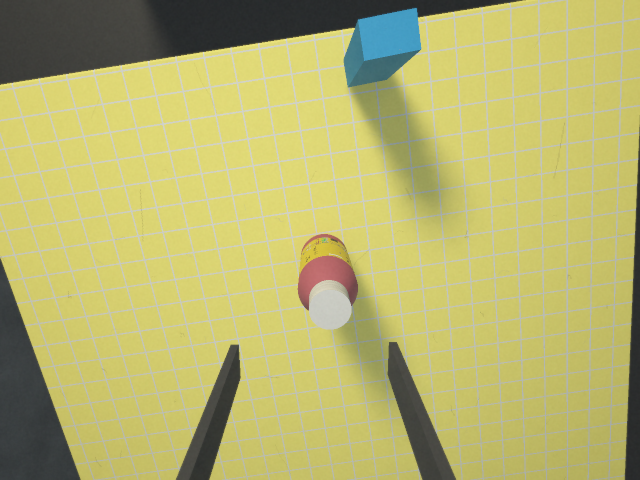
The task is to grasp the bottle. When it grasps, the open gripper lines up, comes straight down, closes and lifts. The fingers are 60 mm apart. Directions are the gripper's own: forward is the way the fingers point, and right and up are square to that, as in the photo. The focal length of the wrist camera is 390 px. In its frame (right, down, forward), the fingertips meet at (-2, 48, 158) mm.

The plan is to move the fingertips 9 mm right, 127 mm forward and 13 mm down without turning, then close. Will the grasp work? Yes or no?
Yes

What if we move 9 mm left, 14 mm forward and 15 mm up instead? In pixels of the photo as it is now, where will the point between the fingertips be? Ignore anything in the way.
(292, 311)

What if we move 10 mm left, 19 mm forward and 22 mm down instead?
(293, 380)
